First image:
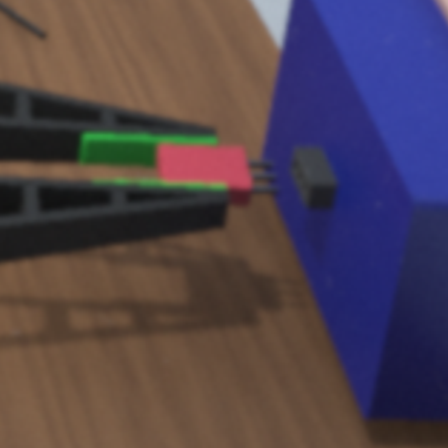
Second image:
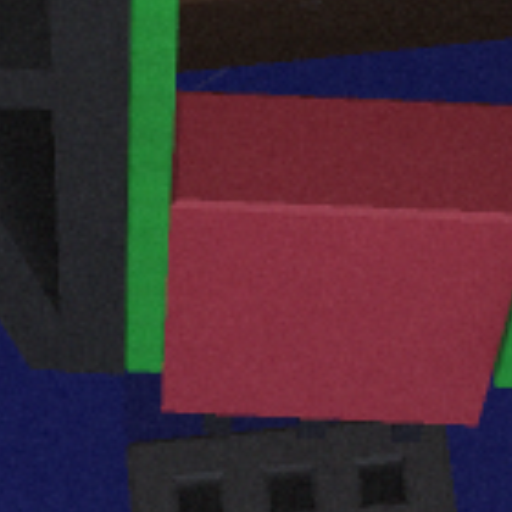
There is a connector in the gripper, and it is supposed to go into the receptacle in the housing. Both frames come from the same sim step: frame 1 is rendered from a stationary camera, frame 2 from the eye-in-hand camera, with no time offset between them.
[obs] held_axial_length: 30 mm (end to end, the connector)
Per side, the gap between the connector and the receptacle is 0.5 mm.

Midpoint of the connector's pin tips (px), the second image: x=311, y=425
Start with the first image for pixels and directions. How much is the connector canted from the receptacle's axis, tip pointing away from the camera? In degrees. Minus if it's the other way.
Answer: -4
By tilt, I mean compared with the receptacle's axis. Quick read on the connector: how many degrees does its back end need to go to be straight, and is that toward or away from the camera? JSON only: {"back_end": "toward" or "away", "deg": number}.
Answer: {"back_end": "toward", "deg": 4}
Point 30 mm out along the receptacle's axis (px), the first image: x=186, y=173
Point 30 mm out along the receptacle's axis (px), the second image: x=289, y=263
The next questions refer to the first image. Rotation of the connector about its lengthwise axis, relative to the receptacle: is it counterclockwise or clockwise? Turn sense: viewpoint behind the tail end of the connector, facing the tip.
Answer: Clockwise
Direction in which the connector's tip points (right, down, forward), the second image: [0.01, 0.37, 0.93]
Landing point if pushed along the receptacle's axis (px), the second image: x=311, y=466
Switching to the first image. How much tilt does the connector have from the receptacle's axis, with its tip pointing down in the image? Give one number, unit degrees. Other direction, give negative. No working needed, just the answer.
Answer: 0
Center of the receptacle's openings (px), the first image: x=299, y=177
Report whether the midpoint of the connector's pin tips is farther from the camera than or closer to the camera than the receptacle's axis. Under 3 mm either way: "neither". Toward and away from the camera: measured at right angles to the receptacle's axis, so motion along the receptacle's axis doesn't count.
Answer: neither
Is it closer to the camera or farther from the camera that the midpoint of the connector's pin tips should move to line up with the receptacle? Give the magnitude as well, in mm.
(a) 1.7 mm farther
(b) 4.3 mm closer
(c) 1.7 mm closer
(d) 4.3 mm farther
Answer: c
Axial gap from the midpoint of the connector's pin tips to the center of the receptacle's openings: 6.2 mm
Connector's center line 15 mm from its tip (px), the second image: x=330, y=300
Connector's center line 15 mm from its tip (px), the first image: x=217, y=175
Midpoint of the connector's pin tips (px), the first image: x=274, y=177
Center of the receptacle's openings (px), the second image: x=291, y=489
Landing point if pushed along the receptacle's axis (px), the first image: x=297, y=178
